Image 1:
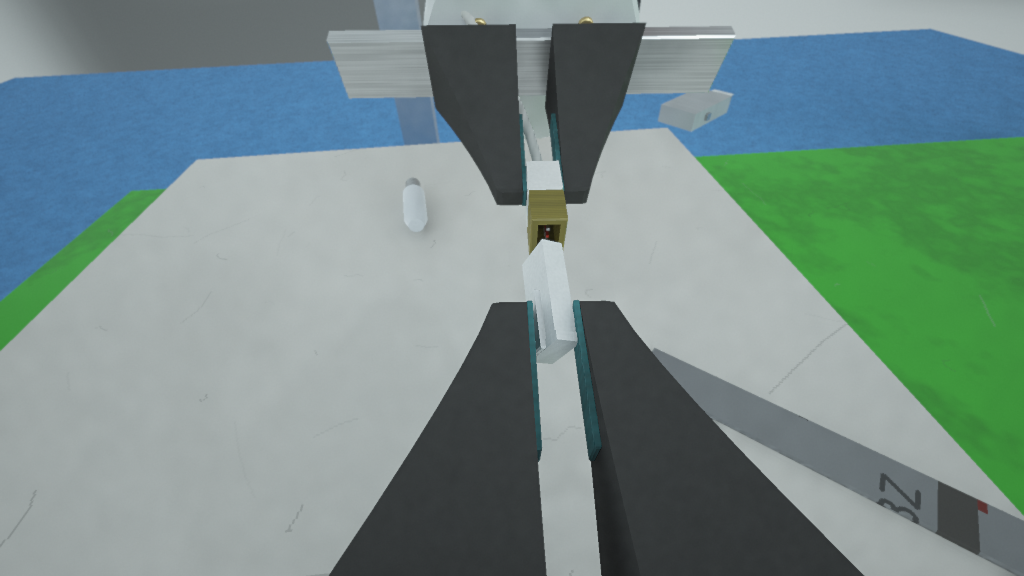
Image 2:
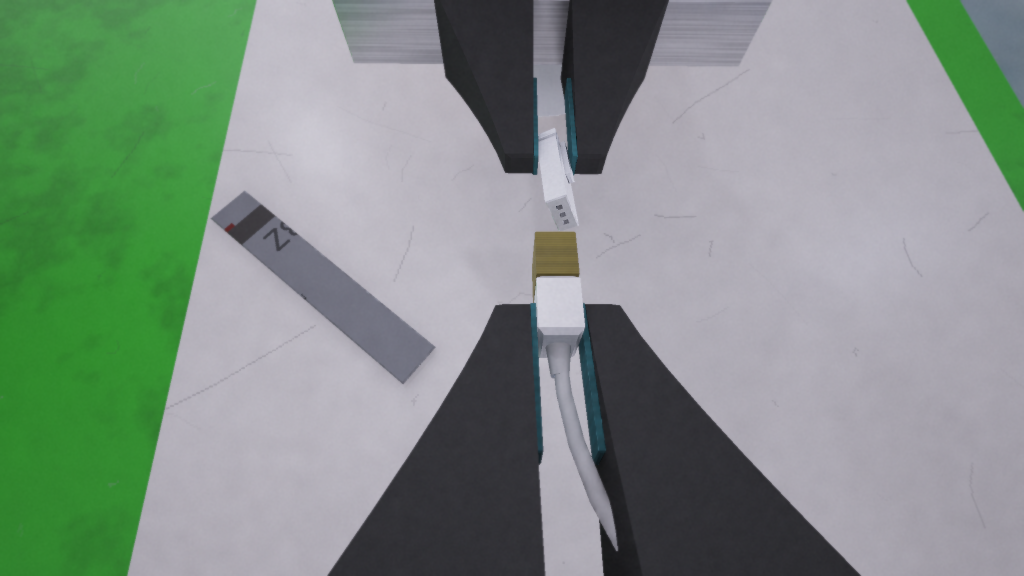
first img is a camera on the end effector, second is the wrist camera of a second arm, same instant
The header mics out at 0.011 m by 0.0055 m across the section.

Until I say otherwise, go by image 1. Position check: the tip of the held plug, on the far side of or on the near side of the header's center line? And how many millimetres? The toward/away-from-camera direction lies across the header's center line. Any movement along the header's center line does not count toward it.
3.8 mm to the near side
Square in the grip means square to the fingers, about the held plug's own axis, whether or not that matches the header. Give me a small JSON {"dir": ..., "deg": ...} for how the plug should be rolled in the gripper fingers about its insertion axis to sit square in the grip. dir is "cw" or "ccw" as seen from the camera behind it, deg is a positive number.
{"dir": "ccw", "deg": 23}
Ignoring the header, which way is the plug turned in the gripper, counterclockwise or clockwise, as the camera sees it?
It's turned clockwise in the gripper.
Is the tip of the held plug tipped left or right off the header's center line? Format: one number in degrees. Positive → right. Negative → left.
-1
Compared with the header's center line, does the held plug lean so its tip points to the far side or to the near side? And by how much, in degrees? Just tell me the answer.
7° to the near side
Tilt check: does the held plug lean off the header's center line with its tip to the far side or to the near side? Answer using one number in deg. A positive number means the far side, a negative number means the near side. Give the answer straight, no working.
-7
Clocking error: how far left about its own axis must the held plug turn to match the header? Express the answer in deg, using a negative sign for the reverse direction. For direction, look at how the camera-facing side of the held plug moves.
23
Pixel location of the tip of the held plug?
(541, 253)
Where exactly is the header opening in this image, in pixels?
(547, 240)
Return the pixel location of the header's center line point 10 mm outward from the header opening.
(551, 271)
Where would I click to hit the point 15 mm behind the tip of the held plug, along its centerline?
(548, 309)
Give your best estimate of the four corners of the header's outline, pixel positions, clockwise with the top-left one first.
(538, 224), (560, 224), (556, 255), (535, 255)
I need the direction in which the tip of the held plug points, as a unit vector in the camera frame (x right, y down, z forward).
[-0.07, -0.86, 0.51]
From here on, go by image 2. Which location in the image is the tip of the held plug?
(562, 214)
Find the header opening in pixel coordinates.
(552, 250)
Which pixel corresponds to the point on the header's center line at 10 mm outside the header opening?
(550, 216)
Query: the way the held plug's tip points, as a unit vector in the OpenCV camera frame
[0.04, 0.81, -0.59]
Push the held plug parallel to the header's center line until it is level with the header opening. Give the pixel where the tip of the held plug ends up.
(564, 240)
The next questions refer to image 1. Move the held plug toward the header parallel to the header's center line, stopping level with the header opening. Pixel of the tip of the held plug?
(538, 230)
